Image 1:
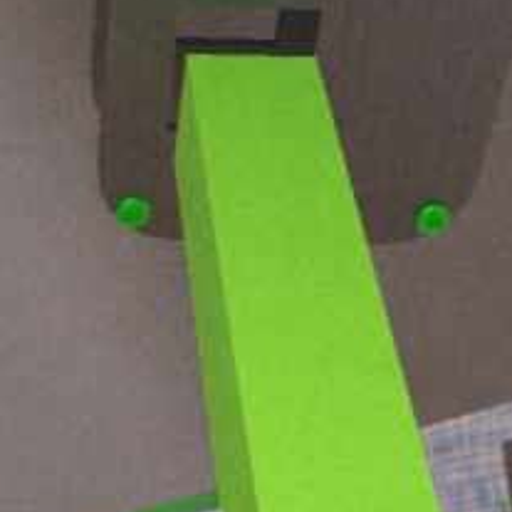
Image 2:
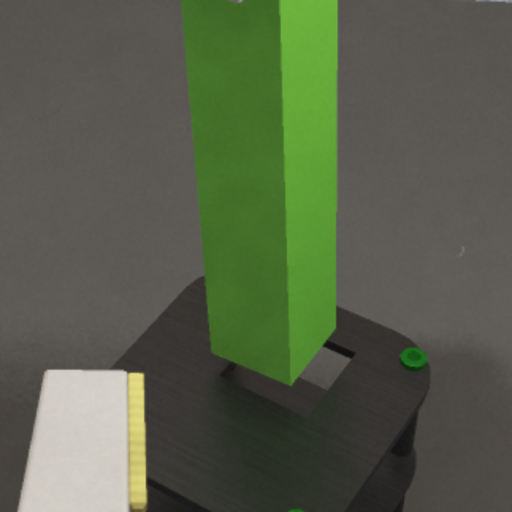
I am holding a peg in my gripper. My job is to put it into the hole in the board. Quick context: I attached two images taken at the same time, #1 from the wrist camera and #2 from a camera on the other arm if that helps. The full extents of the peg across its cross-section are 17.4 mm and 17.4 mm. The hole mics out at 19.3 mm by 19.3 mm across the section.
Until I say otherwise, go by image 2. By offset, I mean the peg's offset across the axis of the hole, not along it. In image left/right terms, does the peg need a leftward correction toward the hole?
No
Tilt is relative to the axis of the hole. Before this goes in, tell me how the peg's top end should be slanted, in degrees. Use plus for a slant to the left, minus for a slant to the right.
-3°
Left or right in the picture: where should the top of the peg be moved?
Right
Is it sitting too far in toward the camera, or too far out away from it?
Too far out away from it
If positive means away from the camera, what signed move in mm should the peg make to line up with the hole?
-1.6 mm
